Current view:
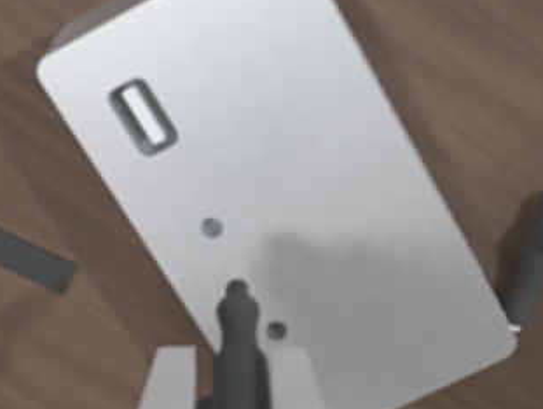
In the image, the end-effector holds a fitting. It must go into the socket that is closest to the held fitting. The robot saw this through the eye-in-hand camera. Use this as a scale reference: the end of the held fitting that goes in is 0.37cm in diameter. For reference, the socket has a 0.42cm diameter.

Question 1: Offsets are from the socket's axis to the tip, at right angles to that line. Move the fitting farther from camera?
Yes
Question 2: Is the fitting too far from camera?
No
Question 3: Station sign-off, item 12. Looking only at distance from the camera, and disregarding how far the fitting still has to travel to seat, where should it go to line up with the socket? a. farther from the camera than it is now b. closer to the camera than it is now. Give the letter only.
a
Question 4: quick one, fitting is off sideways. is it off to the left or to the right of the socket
to the right
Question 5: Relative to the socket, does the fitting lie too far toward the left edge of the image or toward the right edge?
It lies too far toward the right edge.
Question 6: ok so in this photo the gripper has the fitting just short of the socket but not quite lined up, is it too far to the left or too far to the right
too far to the right
